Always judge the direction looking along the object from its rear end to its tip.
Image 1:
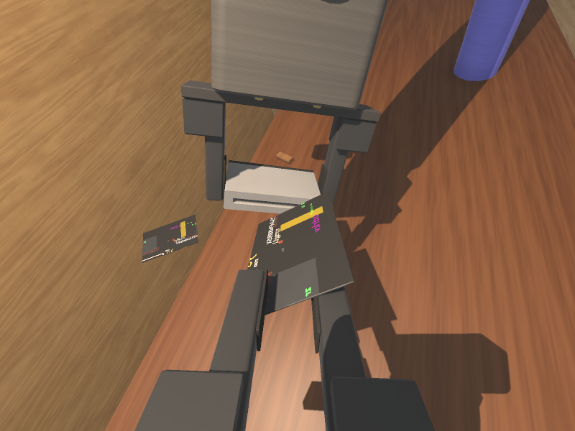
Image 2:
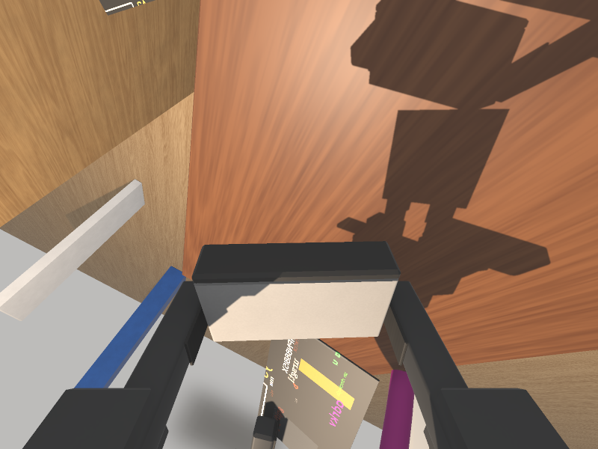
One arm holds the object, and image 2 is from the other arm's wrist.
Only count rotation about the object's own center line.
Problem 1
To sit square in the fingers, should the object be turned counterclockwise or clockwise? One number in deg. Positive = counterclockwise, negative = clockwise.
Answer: -29
